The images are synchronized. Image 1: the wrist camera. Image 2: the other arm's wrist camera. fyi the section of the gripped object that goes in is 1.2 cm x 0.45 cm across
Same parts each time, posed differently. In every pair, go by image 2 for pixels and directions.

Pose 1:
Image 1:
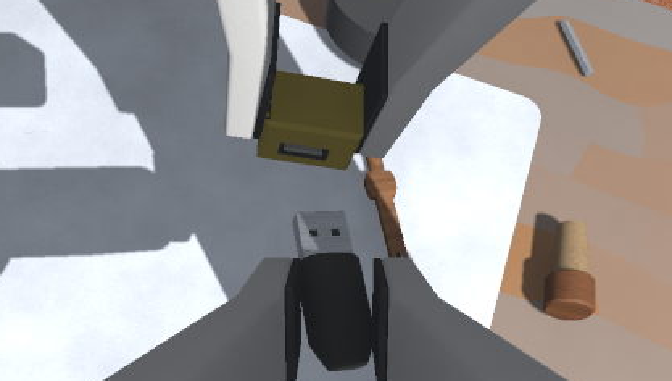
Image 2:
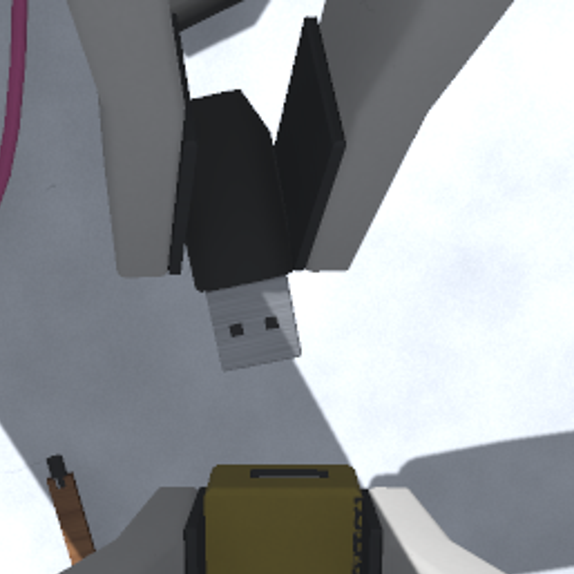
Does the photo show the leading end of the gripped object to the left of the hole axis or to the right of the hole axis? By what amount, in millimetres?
4 mm left

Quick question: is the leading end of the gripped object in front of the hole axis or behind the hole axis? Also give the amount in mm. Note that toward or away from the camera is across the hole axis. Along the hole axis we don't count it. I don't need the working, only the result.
0 mm
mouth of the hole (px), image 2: (289, 473)
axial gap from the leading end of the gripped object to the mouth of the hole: 17 mm

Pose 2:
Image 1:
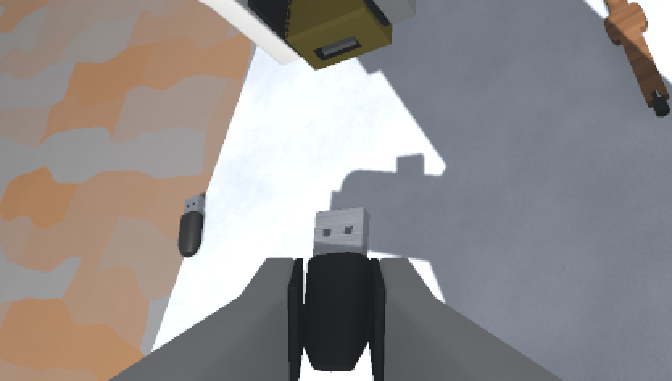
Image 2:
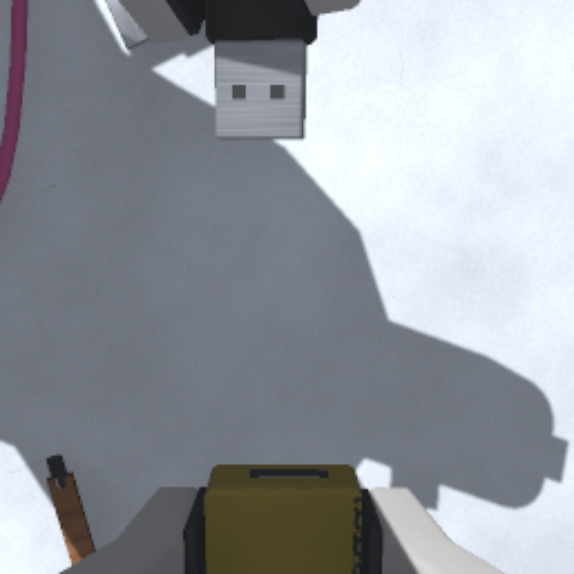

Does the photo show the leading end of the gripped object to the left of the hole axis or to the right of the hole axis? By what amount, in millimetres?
4 mm left

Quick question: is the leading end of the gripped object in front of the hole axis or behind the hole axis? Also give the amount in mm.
0 mm
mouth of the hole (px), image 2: (289, 473)
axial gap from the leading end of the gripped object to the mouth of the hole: 48 mm

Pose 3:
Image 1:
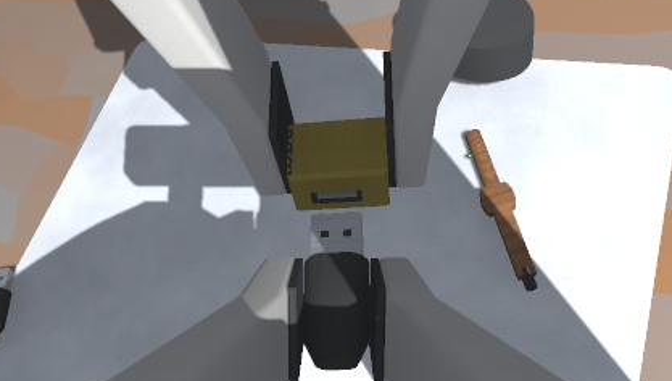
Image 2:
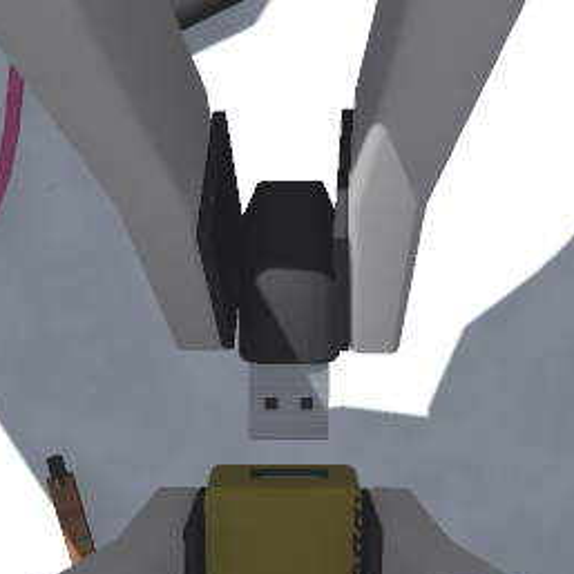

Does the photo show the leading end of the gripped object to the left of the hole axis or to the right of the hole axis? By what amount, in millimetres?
0 mm

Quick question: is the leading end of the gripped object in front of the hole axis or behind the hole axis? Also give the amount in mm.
0 mm
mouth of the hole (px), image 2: (289, 473)
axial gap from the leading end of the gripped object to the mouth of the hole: 6 mm

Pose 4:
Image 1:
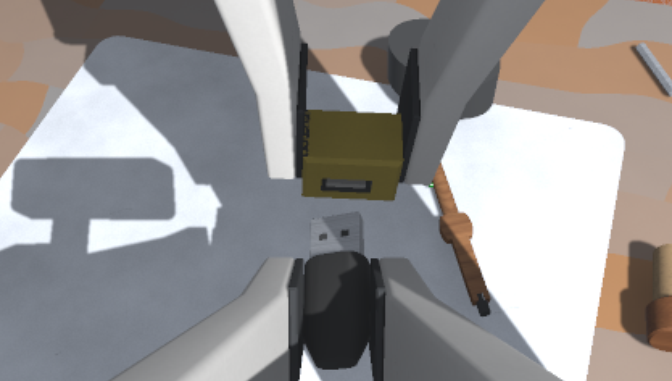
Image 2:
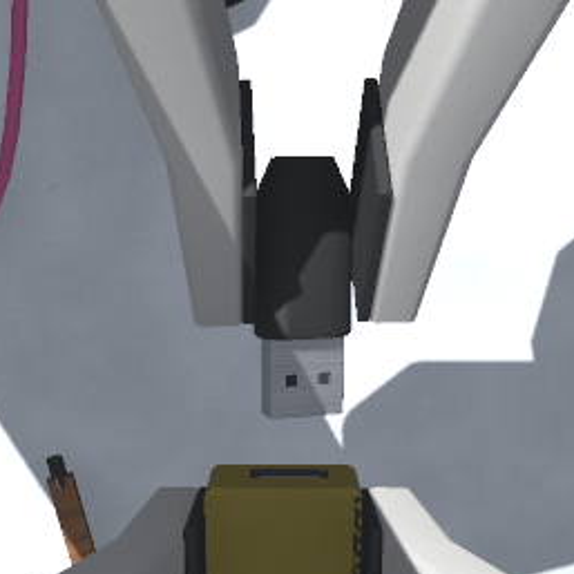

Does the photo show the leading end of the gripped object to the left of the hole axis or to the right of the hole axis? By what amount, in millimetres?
2 mm right

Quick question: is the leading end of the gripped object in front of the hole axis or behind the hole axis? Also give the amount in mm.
2 mm behind
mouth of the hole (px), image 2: (289, 473)
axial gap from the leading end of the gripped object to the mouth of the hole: 9 mm

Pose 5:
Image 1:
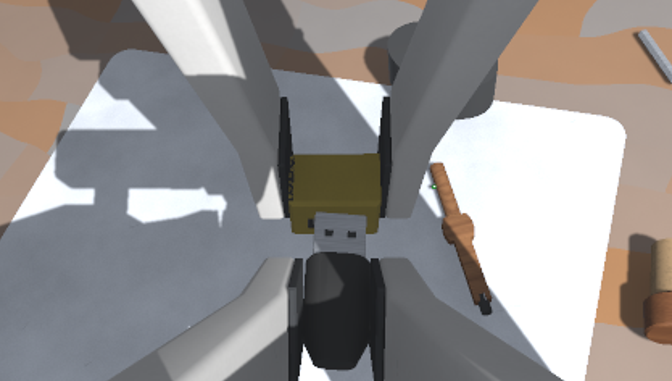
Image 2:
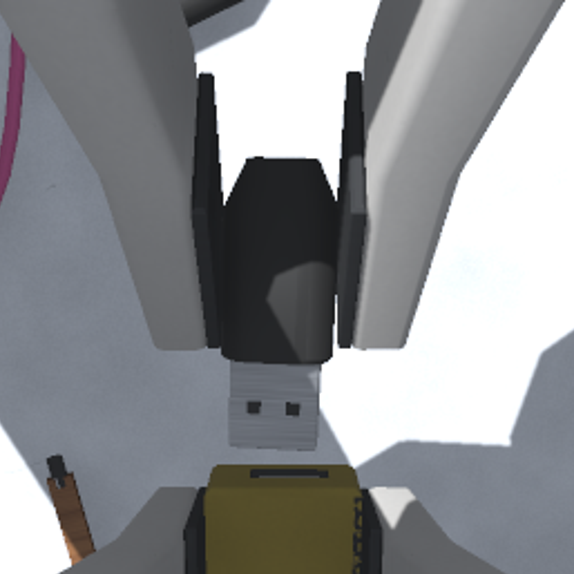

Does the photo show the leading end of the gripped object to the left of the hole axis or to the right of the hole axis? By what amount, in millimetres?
2 mm left

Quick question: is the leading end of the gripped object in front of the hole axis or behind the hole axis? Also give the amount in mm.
15 mm in front
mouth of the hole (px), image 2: (289, 473)
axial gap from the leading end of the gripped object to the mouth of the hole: 8 mm

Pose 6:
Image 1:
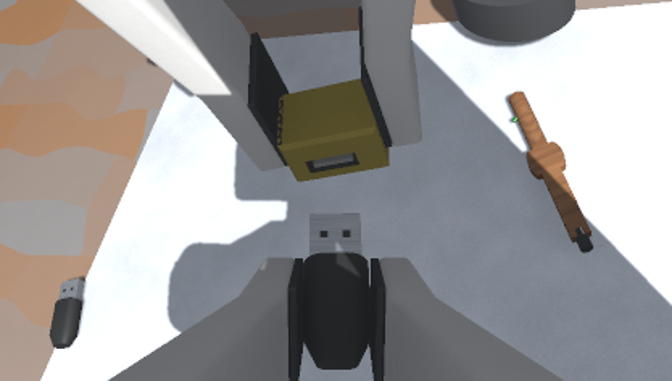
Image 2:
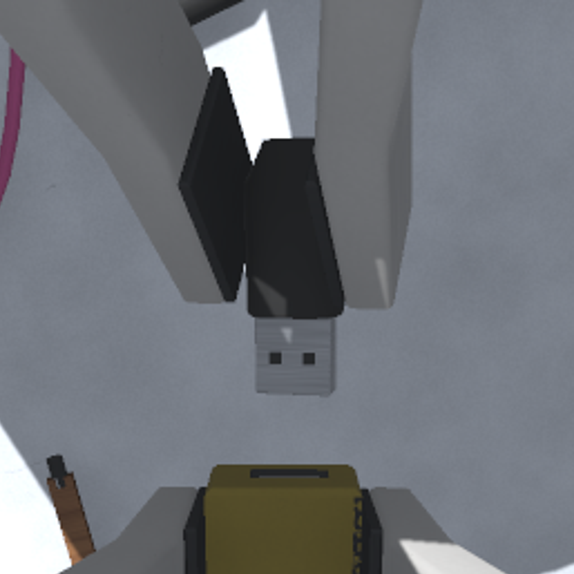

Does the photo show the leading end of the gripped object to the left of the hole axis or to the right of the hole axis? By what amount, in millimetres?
1 mm right

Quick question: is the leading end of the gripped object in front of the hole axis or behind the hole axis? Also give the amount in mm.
6 mm behind
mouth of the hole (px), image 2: (289, 473)
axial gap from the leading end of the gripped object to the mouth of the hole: 12 mm
